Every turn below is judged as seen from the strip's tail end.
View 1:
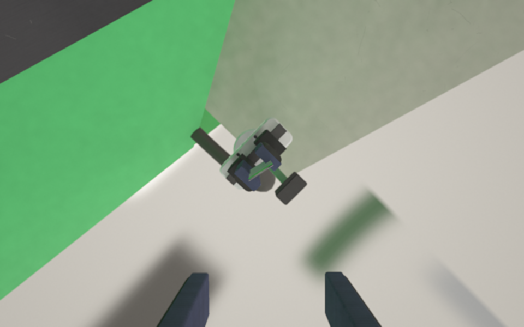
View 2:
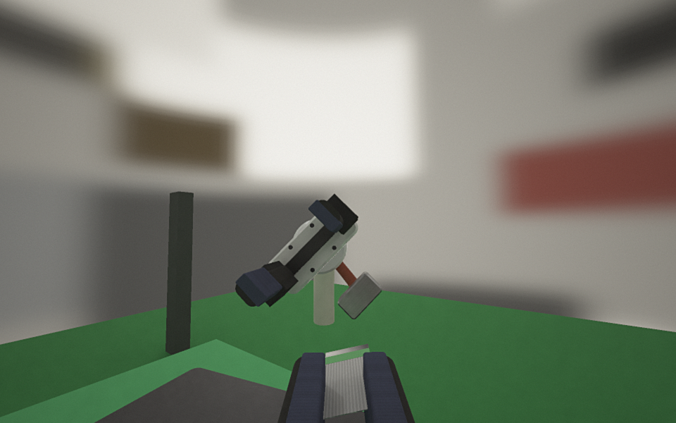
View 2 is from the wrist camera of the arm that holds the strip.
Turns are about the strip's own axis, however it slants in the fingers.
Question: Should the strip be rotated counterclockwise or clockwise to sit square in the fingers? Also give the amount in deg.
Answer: Clockwise, 12 degrees
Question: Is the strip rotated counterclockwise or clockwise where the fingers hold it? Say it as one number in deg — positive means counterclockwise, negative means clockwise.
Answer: 12
